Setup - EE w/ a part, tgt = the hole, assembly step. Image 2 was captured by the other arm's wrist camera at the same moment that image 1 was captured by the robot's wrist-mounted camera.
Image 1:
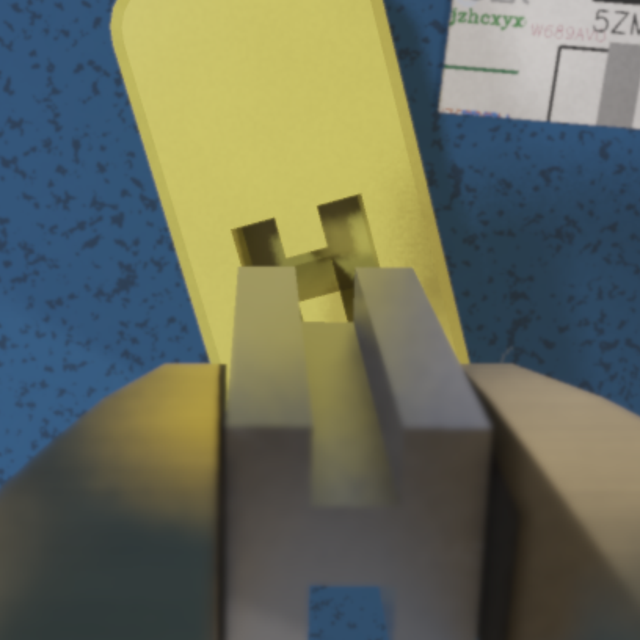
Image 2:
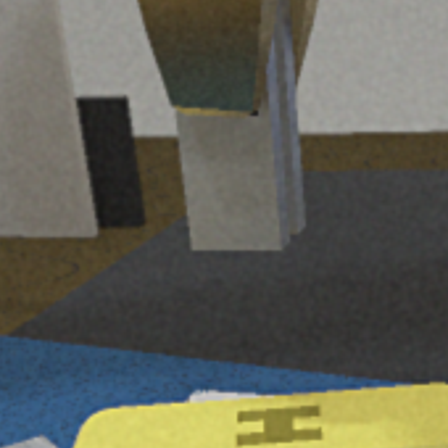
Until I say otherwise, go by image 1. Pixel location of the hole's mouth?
[312, 274]

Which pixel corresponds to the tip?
[322, 350]

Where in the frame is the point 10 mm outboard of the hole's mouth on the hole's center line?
[315, 293]

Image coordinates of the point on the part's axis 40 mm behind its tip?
[349, 515]

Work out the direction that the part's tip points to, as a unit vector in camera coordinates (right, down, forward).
[0.03, -0.31, 0.95]

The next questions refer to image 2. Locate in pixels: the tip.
[250, 237]

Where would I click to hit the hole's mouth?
[278, 425]

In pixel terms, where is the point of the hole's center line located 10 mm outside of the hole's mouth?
[274, 381]

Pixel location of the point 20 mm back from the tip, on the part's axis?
[240, 132]

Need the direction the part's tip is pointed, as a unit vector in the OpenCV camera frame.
[0.05, 0.89, 0.46]

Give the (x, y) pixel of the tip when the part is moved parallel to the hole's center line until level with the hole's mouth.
[269, 425]

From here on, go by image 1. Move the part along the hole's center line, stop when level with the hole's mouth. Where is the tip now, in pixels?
[308, 260]

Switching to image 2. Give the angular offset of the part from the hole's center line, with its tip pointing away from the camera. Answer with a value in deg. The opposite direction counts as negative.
0

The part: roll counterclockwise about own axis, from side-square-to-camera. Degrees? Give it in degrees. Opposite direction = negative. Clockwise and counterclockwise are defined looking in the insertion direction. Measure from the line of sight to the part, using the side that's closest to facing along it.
-19

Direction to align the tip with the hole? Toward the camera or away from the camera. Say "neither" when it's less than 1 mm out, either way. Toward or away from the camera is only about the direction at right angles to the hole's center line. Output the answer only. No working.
neither

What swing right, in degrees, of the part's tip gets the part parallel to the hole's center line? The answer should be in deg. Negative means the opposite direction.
0

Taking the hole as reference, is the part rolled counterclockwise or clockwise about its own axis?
Clockwise

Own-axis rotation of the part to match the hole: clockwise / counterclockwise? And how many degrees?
Counterclockwise, 16 deg

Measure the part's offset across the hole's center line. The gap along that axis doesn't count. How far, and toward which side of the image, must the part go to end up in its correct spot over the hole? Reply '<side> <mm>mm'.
right 2.1mm

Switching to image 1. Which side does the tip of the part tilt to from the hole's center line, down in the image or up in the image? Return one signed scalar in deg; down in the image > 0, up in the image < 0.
0
